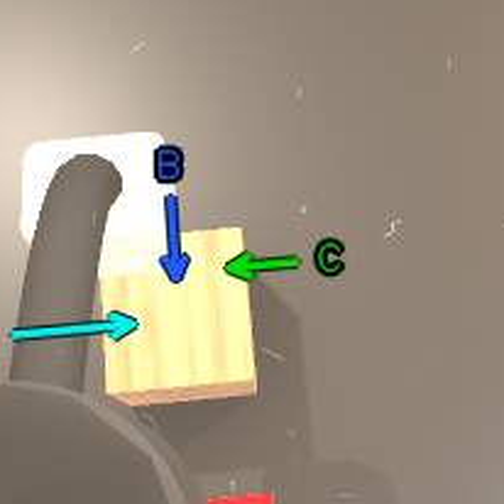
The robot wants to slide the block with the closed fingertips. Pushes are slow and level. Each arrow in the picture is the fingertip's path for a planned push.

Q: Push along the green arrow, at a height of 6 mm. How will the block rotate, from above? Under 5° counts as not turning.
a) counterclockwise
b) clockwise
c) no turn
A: a
